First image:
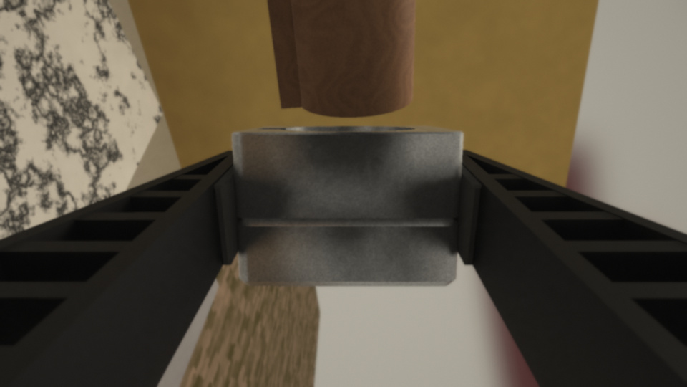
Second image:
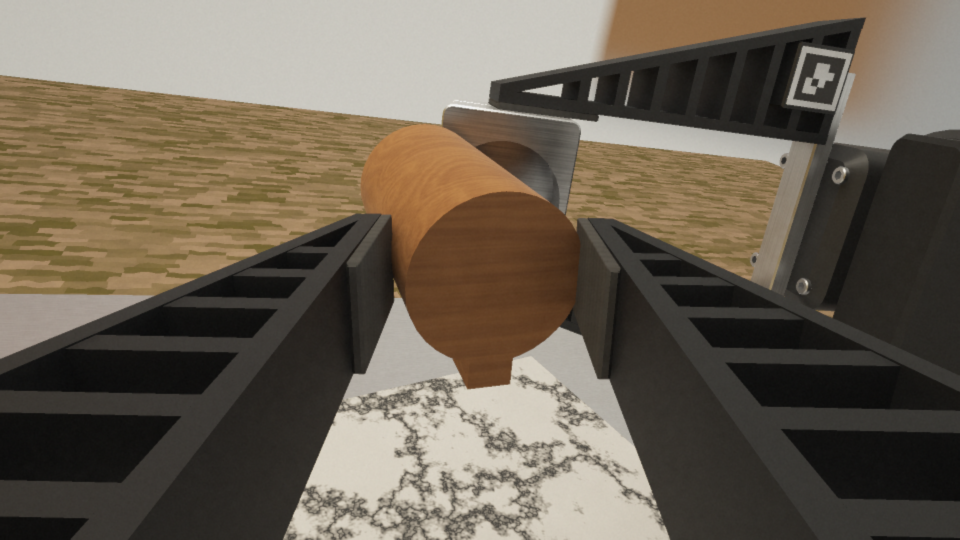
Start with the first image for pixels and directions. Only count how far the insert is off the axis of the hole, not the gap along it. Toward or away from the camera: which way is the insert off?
Away from the camera

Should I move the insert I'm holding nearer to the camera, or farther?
I should move it nearer.

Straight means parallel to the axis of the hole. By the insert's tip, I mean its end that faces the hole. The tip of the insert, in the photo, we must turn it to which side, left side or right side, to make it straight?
left

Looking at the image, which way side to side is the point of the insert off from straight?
Right

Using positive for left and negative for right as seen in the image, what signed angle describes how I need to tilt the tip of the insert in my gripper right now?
3°

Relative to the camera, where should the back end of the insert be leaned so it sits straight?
Away from the camera

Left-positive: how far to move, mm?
2.2 mm
